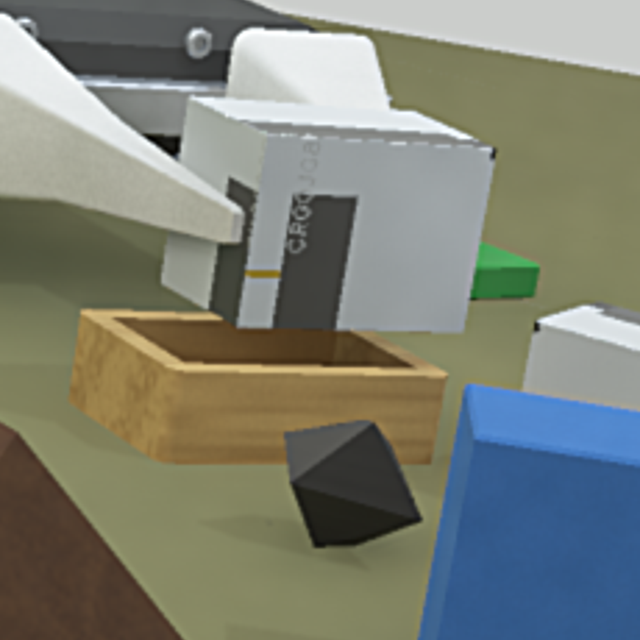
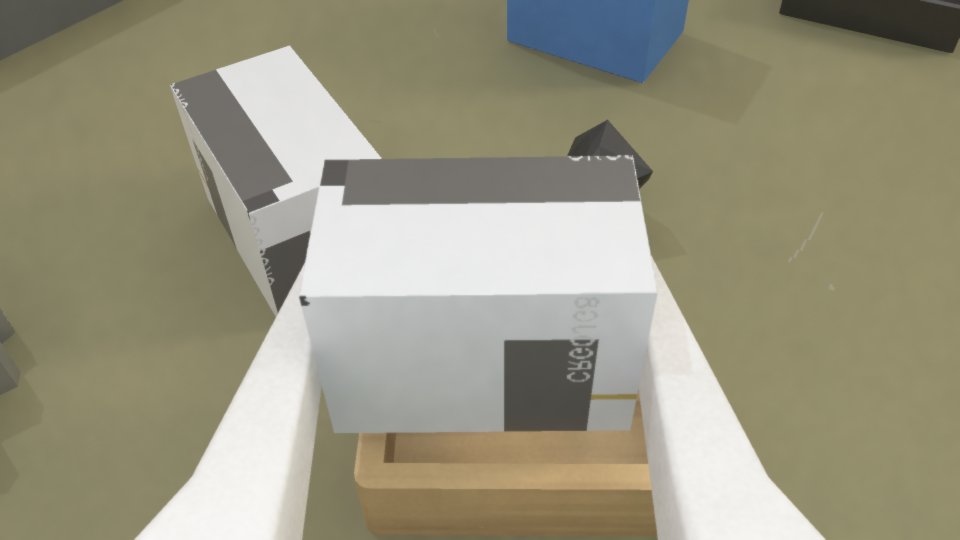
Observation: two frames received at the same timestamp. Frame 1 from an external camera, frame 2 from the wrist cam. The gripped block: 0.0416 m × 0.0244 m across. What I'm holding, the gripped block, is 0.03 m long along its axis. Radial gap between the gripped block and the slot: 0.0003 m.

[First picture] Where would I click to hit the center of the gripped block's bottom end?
[312, 308]

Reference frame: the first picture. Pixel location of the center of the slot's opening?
[264, 343]

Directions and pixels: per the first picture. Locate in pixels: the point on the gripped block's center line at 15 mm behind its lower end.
[328, 215]

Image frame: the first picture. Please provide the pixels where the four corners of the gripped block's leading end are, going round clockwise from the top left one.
[160, 283], [382, 291], [462, 333], [236, 327]

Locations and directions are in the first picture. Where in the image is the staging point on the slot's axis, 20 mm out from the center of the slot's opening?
[285, 218]

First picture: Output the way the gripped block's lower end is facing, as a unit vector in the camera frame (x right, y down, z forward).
[-0.17, 0.92, 0.35]

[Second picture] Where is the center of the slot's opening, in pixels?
[527, 391]

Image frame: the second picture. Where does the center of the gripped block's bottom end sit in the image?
[481, 362]

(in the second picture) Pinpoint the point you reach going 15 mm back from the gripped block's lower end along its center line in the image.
[480, 296]

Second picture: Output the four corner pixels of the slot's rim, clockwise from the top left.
[397, 327], [655, 328], [675, 464], [383, 463]

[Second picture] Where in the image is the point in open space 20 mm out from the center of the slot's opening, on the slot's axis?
[530, 307]

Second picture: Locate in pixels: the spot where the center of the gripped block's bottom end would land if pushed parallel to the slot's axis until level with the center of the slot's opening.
[482, 385]

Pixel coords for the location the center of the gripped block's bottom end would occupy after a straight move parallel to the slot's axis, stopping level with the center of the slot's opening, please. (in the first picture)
[306, 346]

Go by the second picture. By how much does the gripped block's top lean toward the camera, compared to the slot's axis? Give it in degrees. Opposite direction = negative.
0

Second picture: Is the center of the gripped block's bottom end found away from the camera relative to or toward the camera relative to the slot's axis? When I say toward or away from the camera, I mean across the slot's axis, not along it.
away

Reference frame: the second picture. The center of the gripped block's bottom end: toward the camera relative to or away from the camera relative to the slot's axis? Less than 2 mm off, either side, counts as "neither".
neither

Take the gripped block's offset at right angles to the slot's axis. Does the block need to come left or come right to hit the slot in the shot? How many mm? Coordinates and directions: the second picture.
Right, 6.9 mm

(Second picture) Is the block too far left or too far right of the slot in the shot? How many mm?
Left, 6.9 mm

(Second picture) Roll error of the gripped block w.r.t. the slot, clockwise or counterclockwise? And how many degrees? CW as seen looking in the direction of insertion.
counterclockwise, 1°

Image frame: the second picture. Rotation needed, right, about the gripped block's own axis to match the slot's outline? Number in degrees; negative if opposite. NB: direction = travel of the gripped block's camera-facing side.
-1
